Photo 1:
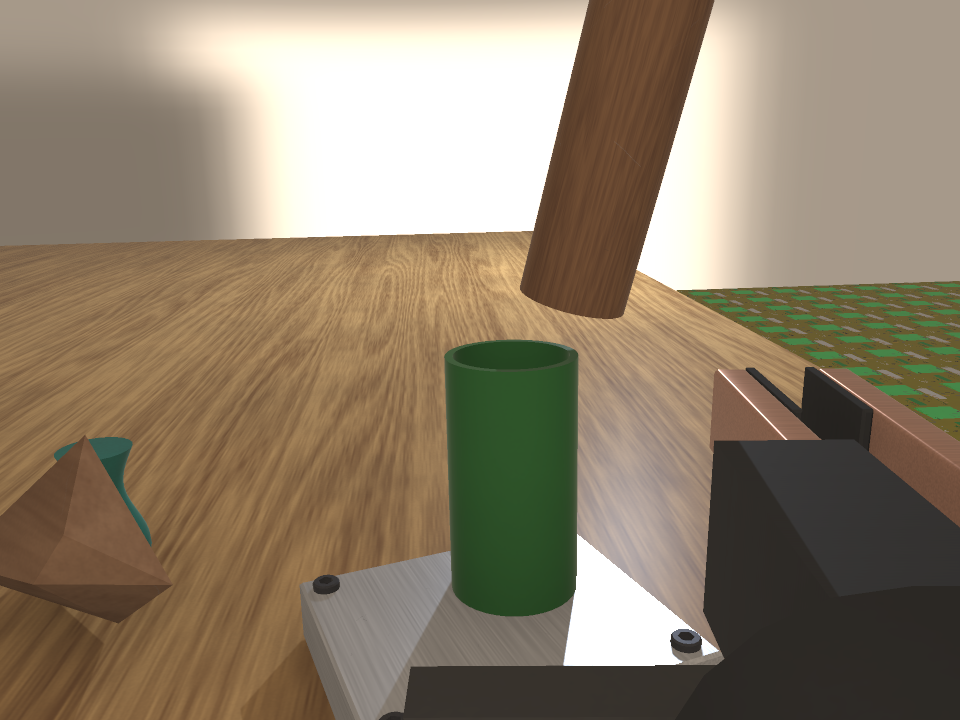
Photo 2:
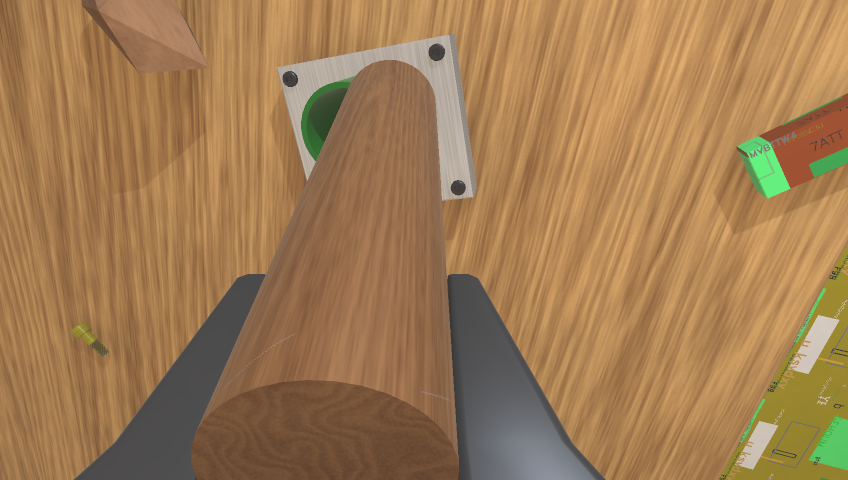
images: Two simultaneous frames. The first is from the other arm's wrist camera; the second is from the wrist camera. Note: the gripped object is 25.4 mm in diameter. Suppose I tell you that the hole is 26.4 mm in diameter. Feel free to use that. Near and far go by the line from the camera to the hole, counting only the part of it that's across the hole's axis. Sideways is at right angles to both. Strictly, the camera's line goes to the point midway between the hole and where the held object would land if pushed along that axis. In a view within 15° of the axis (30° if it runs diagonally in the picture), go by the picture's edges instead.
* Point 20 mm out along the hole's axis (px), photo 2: (321, 145)
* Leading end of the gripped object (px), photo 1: (571, 299)
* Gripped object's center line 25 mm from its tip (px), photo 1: (599, 196)
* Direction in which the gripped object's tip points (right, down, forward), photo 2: [0.00, -0.53, 0.85]
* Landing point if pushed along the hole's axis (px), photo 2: (399, 101)
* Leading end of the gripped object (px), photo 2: (391, 106)
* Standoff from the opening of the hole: 9.8 mm
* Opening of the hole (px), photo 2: (345, 131)
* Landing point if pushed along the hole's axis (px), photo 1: (571, 339)
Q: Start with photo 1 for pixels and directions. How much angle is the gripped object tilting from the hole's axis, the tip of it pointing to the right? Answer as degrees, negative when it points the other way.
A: -14
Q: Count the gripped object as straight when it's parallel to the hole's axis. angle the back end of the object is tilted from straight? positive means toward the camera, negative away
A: +5°
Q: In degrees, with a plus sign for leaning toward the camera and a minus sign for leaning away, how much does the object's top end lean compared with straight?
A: +5°
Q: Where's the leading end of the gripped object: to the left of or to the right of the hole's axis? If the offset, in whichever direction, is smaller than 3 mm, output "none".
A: Right
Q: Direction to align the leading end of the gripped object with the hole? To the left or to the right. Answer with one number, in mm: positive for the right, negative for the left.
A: -14.0
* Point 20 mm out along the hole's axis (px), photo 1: (510, 265)
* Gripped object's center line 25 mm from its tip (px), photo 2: (385, 137)
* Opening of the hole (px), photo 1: (511, 354)
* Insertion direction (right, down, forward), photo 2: [0.21, -0.38, 0.90]
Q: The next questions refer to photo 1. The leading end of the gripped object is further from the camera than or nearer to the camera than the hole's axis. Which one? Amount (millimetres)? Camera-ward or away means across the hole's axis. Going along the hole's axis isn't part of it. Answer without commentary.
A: 14.6 mm further
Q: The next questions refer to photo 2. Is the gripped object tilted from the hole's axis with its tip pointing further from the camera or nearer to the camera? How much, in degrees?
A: 6 degrees further
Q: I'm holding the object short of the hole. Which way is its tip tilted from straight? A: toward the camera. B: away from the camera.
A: B
